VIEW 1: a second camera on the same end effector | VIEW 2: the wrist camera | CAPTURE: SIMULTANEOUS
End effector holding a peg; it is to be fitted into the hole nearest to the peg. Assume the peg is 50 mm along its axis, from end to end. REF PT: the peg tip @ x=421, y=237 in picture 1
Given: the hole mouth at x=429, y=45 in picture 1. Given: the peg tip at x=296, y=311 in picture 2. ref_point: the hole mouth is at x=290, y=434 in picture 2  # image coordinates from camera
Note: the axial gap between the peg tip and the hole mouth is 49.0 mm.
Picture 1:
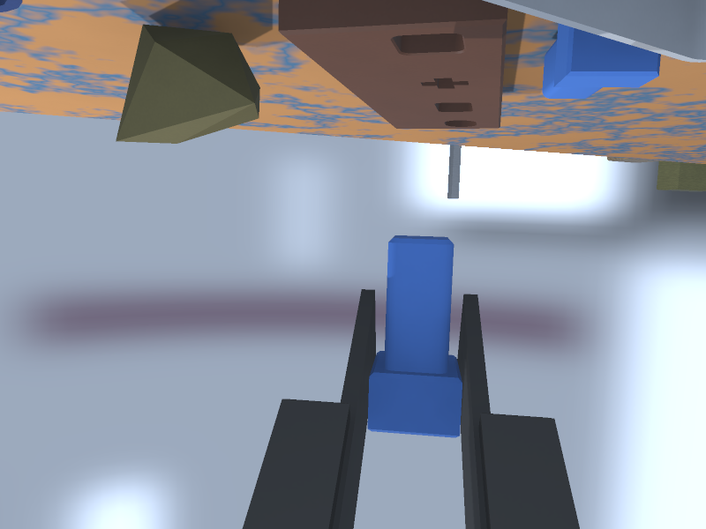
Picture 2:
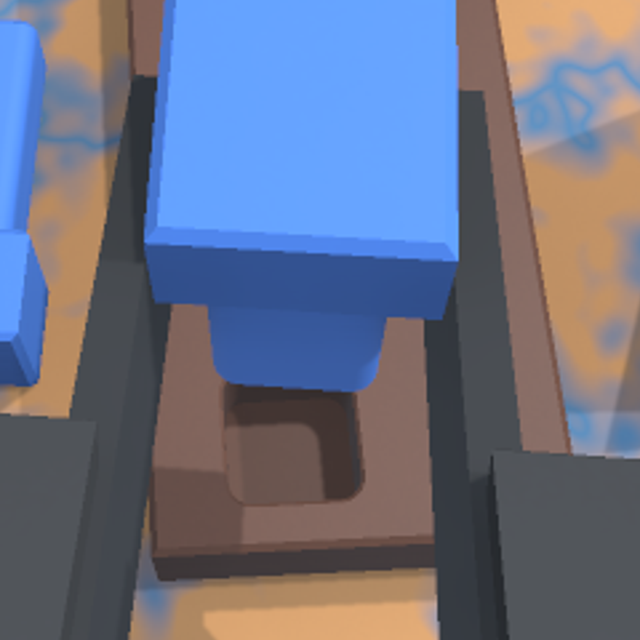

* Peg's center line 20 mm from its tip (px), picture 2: x=299, y=242
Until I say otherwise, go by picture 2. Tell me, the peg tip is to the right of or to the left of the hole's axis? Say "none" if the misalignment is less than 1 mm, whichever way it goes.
none
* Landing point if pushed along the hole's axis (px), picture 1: x=429, y=45
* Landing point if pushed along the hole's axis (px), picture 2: x=290, y=433
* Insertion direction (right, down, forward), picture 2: [0.08, 0.48, 0.87]
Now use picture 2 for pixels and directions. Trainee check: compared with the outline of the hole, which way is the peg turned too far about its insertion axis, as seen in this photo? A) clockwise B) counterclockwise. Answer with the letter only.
A
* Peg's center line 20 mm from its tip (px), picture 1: x=418, y=312
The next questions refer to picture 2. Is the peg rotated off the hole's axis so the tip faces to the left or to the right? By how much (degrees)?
Right, 0.2°
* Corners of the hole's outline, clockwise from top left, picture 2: x=220, y=373, x=349, y=366, x=363, y=497, x=229, y=504
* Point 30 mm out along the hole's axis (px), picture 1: x=424, y=164
